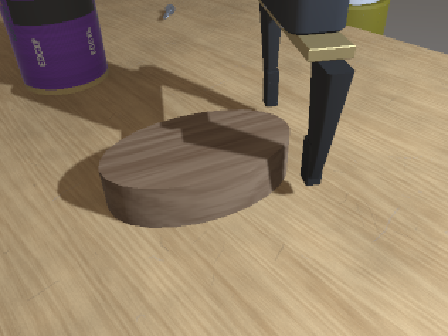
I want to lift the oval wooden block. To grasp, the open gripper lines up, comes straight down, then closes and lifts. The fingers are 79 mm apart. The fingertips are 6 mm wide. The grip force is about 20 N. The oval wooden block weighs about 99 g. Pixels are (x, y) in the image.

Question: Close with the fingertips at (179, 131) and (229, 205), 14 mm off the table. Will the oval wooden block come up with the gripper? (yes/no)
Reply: yes
